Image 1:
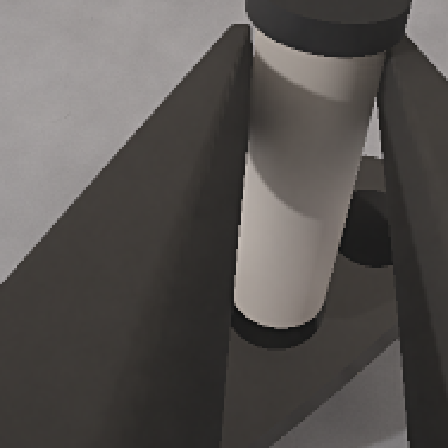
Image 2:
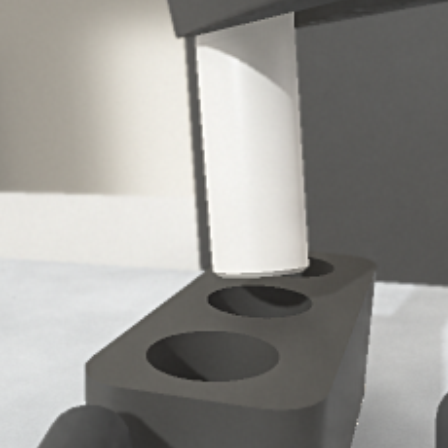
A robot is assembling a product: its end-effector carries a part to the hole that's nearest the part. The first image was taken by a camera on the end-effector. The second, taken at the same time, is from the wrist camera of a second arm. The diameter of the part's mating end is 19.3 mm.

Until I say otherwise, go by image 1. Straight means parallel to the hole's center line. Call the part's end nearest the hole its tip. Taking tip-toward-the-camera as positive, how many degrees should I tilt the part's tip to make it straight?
-12 degrees
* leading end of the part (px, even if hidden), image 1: (277, 292)
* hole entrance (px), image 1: (274, 303)
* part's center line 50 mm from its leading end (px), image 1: (310, 105)
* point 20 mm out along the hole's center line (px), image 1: (284, 263)
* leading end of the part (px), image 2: (261, 272)
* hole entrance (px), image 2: (260, 300)
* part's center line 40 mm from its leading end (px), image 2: (247, 69)
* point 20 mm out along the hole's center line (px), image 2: (264, 203)
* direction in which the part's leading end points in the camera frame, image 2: [0.06, 0.99, 0.13]
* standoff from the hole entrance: 5.9 mm
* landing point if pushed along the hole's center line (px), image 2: (260, 300)
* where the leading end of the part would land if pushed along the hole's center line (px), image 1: (274, 303)
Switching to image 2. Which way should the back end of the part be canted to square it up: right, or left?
It should be canted right.
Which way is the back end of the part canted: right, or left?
It's canted left.
